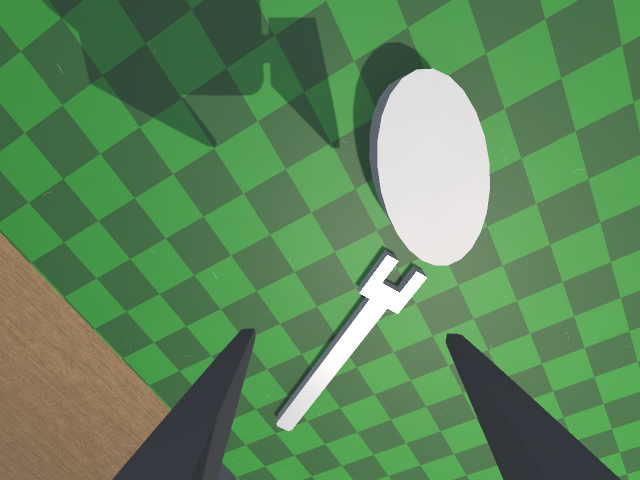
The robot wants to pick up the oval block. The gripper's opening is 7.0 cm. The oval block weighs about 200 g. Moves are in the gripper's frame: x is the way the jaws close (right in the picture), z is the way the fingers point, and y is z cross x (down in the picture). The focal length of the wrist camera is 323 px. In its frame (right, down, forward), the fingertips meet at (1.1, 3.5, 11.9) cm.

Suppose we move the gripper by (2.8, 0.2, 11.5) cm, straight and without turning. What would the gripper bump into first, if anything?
The oval block

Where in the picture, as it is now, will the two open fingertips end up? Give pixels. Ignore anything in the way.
(329, 233) and (430, 235)

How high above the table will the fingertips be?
1.7 cm

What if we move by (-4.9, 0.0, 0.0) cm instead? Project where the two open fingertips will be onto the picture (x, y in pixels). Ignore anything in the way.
(125, 329) and (313, 334)

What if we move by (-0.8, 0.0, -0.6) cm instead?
(230, 342) and (430, 347)

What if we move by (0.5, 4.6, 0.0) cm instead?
(273, 422) and (441, 427)

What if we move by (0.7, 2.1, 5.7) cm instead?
(291, 300) and (417, 303)
